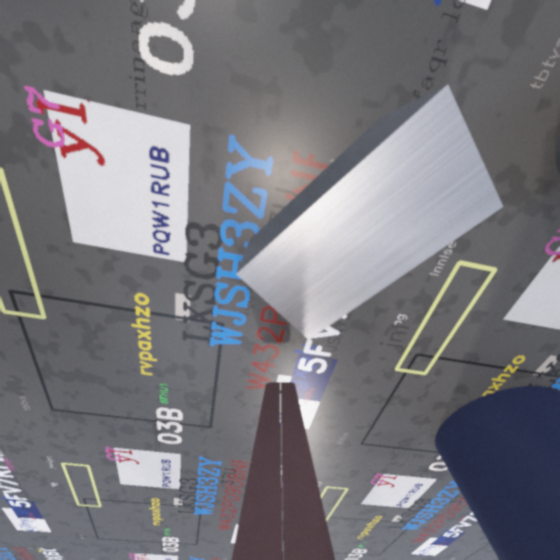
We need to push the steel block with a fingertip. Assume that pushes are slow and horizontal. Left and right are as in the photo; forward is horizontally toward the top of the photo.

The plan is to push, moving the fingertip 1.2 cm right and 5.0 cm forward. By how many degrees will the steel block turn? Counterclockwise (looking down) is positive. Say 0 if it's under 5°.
0

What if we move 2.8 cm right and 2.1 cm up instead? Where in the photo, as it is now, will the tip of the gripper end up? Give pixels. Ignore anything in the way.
[359, 434]

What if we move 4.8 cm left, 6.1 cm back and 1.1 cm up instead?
[185, 486]

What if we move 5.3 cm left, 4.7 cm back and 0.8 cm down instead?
[185, 432]

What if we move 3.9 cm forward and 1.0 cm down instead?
[280, 295]

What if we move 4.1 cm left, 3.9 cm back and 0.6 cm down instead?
[204, 427]
